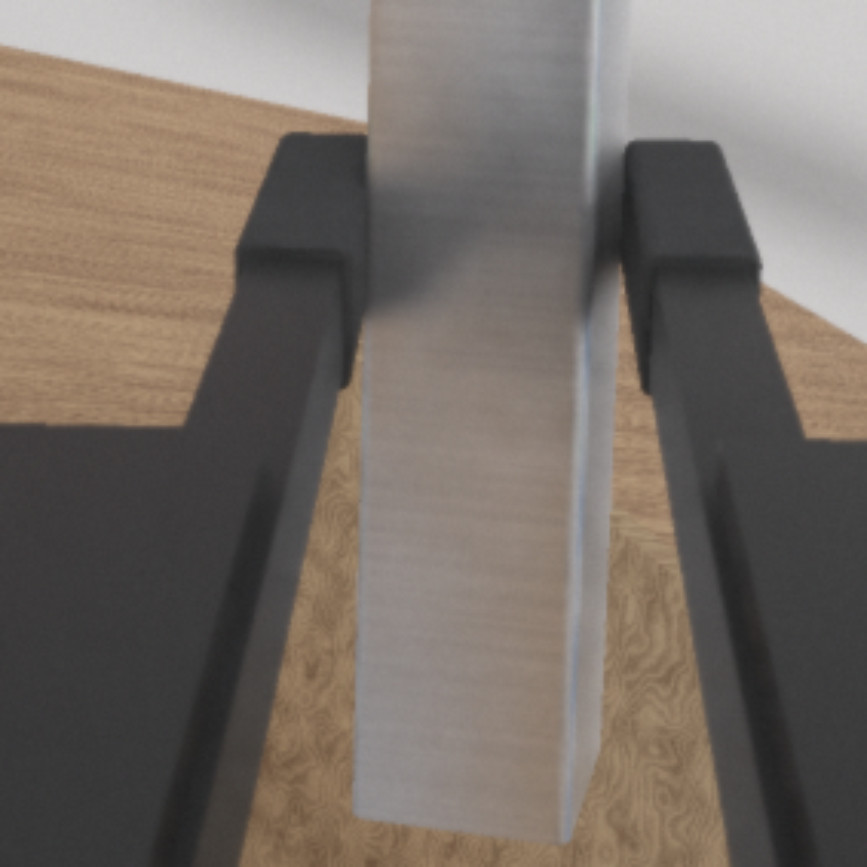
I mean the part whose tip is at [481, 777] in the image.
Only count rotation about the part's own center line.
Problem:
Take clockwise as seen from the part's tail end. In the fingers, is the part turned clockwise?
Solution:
Yes

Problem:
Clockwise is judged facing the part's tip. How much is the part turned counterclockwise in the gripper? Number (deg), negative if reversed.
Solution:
+11
